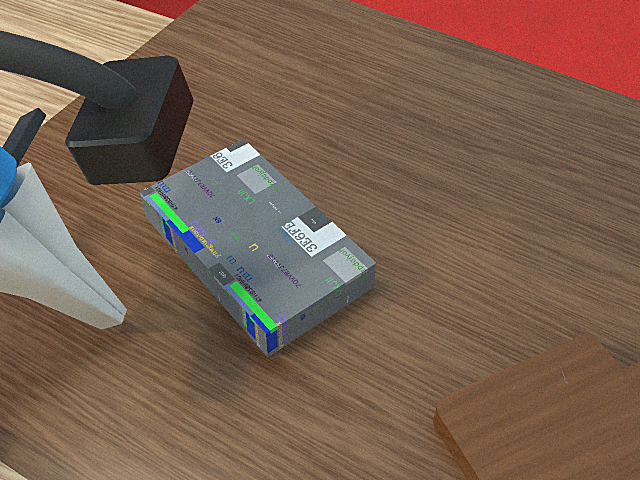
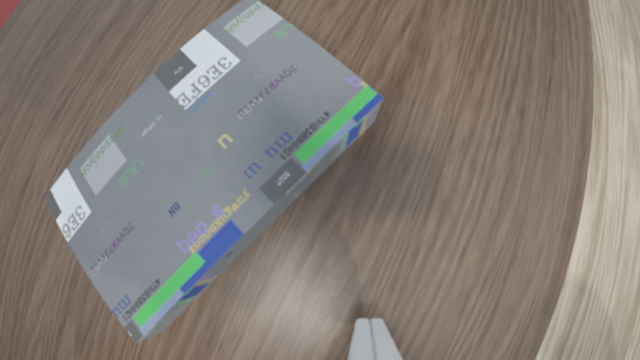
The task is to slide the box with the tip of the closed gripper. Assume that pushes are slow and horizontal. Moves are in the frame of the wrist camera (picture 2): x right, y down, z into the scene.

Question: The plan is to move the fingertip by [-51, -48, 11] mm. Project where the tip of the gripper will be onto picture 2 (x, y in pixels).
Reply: [222, 190]

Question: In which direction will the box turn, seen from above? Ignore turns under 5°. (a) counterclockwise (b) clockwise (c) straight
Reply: c

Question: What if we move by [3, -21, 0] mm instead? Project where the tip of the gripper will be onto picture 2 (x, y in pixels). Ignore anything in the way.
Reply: [377, 273]

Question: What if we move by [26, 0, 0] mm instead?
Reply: [437, 326]
